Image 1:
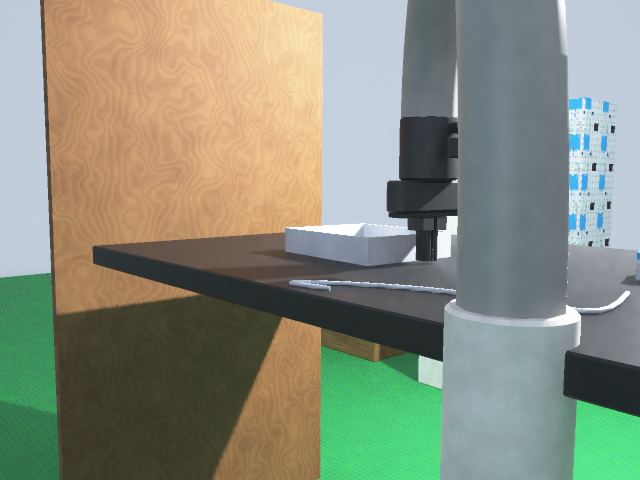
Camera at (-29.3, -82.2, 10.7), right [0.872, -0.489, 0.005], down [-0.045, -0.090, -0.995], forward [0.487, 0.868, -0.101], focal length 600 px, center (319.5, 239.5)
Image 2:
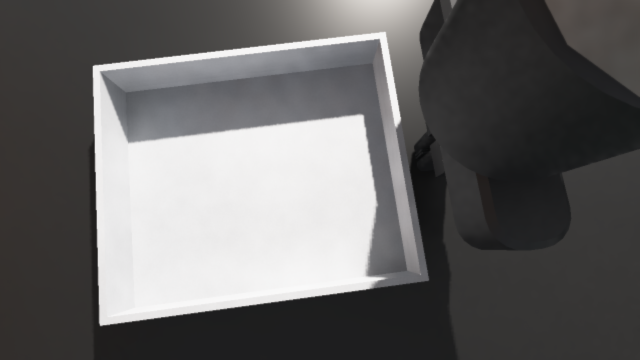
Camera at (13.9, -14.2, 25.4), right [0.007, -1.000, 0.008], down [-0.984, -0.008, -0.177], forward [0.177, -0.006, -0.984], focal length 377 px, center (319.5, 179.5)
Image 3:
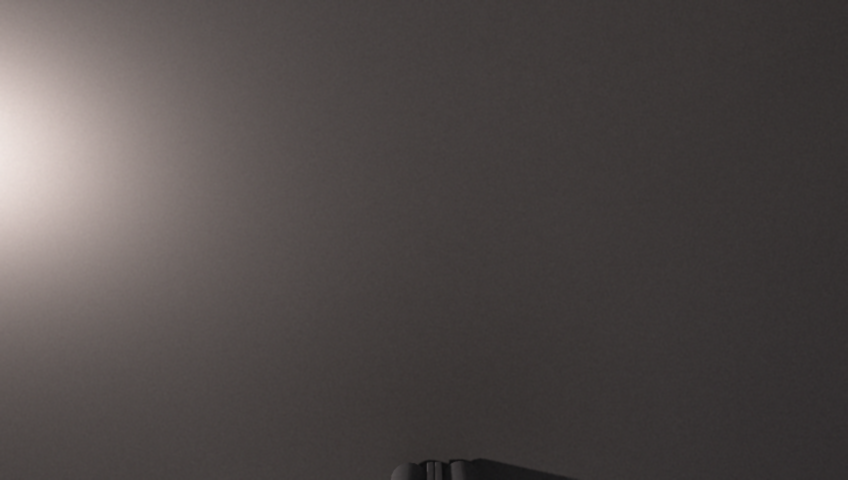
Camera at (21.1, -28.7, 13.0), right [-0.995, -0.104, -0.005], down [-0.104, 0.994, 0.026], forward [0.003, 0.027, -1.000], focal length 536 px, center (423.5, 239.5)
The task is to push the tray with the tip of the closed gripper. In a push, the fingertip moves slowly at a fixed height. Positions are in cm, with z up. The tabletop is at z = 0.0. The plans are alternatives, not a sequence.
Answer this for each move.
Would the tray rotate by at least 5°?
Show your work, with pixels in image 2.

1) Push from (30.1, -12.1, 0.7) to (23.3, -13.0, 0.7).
Center of mass: (259, 176)
Path: (289, 19) to (301, 109)
Looking along the push, its line passes 3.3 cm left of the center of mass.
Pushing on the left turns it clockwise.
Answer: Yes

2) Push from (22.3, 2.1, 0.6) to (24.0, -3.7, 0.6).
Center of mass: (259, 176)
Path: (80, 121) to (166, 98)
Looking along the push, its line passes 7.2 cm left of the center of mass.
Pushing on the left turns it clockwise.
Answer: Yes

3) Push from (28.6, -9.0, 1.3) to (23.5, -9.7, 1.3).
Center of mass: (259, 176)
Path: (244, 34) to (251, 102)
The line of the push goes through the center of mass.
That leaves almost no lever to turn it.
Answer: No

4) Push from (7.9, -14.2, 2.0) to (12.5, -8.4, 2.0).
Center of mass: (259, 176)
Path: (315, 351) to (220, 270)
Looking along the push, its line passes 6.0 cm left of the center of mass.
Pushing on the left turns it clockwise.
Answer: Yes

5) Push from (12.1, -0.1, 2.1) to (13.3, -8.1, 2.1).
Center of mass: (259, 176)
Path: (80, 276) to (216, 258)
Looking along the push, its line passes 4.9 cm right of the center of mass.
Pushing on the right turns it counterclockwise.
Answer: Yes
